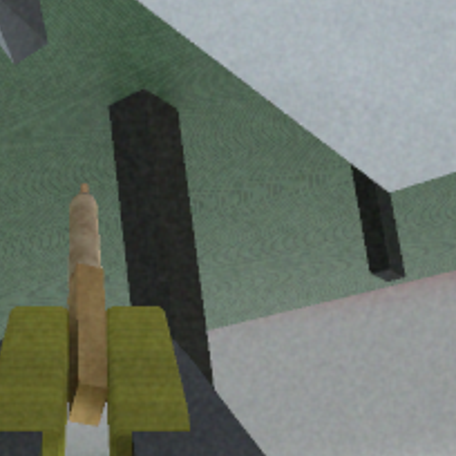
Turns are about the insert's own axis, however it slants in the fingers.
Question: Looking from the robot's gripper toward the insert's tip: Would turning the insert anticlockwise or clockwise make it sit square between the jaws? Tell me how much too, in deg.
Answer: 13° anticlockwise
